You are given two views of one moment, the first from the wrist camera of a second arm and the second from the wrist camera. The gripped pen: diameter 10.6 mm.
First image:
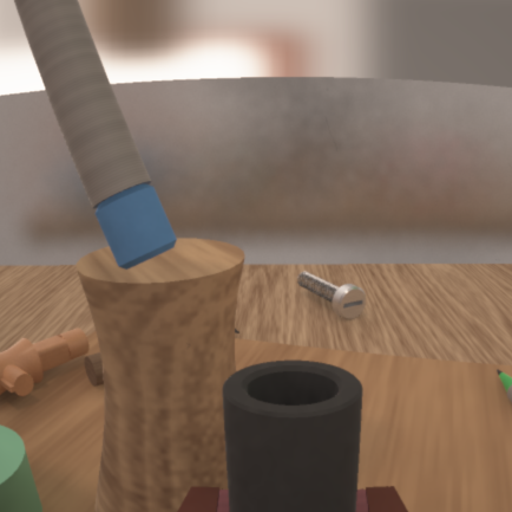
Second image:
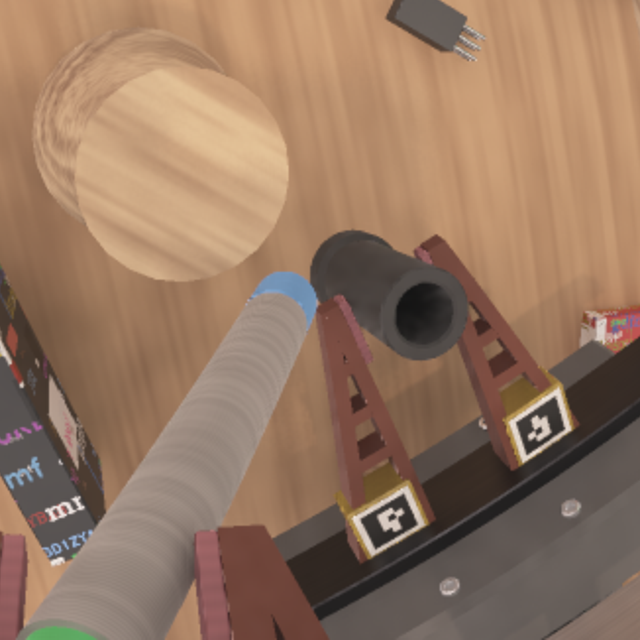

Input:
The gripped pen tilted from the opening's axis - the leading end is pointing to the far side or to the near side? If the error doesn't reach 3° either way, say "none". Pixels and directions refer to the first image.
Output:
Near side
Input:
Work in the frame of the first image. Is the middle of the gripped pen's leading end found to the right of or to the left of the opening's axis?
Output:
Left
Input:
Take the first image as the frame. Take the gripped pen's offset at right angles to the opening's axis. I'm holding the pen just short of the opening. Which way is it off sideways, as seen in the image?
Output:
Left.
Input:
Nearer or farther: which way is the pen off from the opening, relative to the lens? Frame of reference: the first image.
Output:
Farther
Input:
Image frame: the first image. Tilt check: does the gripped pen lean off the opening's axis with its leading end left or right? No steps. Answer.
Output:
Right
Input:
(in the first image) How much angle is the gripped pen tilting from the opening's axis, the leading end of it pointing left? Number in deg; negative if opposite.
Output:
-22.9
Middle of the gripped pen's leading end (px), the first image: (150, 258)
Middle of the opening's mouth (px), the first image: (292, 383)
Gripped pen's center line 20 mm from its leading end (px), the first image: (102, 147)
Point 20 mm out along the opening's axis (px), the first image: (292, 228)
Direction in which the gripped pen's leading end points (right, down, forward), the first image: [0.40, 0.91, 0.14]
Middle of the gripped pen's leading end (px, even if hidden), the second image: (286, 299)
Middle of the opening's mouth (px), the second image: (425, 314)
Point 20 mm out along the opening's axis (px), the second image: (466, 337)
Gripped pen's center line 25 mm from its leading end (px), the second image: (255, 358)
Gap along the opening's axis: 13.0 mm
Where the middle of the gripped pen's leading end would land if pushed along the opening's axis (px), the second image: (272, 286)
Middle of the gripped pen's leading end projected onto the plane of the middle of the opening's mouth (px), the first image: (154, 334)
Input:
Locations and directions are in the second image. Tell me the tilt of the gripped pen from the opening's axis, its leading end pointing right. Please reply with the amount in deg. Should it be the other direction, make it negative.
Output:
21.4
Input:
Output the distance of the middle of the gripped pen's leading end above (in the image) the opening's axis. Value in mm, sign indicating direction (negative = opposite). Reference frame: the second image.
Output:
6.2
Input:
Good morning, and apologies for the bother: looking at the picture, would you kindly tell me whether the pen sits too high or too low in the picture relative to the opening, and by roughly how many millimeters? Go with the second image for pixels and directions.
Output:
Too high, by 6.2 mm
